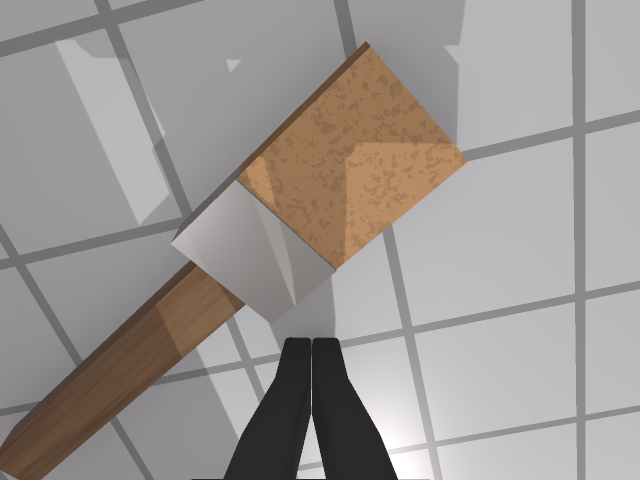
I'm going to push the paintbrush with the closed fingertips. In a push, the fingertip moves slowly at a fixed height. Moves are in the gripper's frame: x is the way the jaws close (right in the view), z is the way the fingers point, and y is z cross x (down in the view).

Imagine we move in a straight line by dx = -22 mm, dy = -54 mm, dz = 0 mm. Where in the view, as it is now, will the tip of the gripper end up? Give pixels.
(231, 206)

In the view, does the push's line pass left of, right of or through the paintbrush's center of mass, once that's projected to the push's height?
Right of it

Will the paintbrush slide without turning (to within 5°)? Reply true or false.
false

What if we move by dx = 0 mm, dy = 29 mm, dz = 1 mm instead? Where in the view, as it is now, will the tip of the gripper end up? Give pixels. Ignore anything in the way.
(311, 420)
